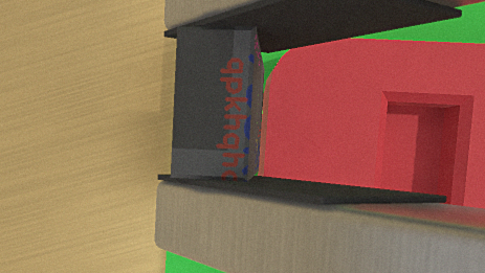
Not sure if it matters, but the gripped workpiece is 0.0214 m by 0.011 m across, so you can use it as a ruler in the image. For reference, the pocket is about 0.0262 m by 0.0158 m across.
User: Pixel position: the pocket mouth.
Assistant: (421, 161)

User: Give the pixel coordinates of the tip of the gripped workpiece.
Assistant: (235, 119)

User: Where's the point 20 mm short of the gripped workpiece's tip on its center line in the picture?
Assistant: (226, 113)

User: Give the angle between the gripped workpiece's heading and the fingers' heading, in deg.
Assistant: 41

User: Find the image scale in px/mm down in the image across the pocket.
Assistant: 4.5

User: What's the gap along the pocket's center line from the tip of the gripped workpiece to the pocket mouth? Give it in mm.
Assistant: 8 mm

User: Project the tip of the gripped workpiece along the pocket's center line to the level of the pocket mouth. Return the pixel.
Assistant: (234, 121)

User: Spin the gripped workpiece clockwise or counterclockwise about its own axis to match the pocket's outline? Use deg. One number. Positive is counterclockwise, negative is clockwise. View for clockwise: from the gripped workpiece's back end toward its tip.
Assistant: -1

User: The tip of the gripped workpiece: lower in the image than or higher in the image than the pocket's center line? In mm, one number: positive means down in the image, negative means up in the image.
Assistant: -9

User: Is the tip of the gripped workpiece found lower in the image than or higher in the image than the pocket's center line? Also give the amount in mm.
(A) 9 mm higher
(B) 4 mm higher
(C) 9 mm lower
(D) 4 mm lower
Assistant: A

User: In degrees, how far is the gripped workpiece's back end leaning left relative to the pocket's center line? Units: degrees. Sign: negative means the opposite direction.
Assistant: 6

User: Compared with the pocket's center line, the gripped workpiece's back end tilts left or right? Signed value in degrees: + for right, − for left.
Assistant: -6

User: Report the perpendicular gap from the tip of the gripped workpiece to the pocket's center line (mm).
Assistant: 42
